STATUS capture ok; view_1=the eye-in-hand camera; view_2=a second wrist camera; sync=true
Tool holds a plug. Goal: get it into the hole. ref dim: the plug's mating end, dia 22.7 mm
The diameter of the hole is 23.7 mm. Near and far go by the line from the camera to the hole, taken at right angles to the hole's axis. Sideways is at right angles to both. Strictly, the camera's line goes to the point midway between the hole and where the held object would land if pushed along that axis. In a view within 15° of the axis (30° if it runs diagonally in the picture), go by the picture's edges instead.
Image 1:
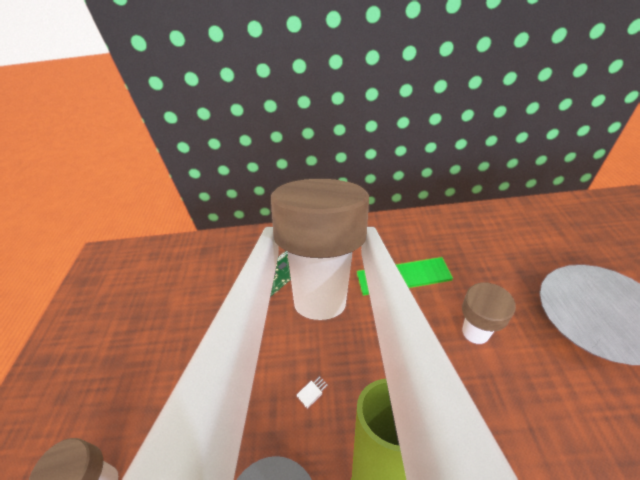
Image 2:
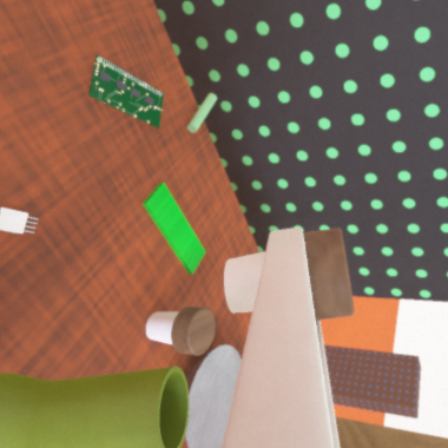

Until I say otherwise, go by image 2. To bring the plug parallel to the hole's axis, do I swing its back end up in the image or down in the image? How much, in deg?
0 deg
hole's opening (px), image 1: [397, 411]
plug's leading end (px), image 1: [319, 302]
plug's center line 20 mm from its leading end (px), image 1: [319, 257]
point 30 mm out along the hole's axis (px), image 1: [408, 343]
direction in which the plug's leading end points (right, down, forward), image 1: [0.00, 0.89, 0.45]
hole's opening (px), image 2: [174, 409]
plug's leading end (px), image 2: [231, 285]
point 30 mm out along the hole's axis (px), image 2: [258, 400]
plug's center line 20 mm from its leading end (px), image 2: [283, 278]
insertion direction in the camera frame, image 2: [-0.99, 0.15, 0.08]
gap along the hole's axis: 22.7 mm
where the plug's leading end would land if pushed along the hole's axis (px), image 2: [173, 293]
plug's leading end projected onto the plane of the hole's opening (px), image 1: [319, 347]
